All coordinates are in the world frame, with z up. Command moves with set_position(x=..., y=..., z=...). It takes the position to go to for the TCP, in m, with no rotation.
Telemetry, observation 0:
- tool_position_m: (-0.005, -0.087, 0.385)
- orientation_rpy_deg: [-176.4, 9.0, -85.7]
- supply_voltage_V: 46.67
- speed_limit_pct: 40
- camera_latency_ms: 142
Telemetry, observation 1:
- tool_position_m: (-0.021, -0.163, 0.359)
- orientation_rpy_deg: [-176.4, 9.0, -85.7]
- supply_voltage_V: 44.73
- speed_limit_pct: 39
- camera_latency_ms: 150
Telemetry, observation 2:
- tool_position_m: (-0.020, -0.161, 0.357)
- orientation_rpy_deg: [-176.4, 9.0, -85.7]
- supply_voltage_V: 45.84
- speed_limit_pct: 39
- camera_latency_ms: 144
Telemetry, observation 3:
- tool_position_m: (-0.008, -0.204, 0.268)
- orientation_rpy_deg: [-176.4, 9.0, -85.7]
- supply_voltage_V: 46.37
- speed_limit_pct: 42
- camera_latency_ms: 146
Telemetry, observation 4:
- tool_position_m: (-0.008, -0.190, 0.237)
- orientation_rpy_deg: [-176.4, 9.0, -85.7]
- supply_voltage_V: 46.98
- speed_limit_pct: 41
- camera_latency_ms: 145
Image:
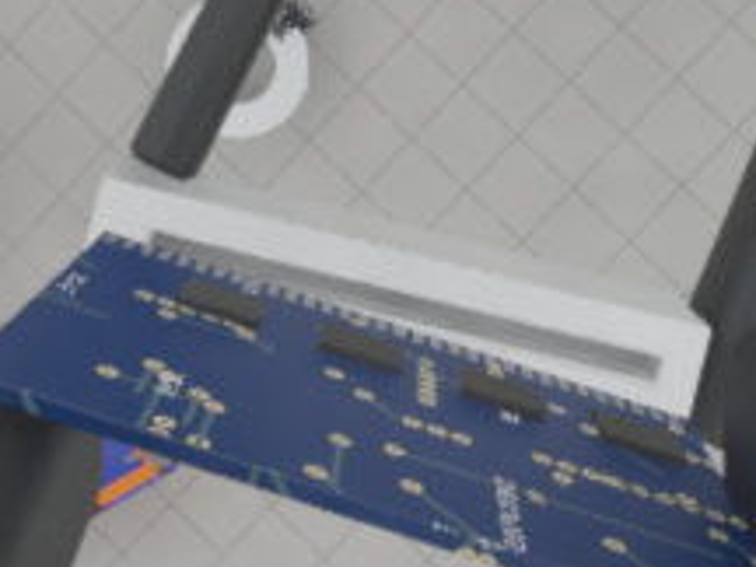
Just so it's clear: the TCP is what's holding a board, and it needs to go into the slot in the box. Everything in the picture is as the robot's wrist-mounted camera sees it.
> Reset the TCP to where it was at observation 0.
set_position(x=-0.005, y=-0.087, z=0.385)

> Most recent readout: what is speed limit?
41%

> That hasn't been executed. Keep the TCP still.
set_position(x=-0.008, y=-0.190, z=0.237)
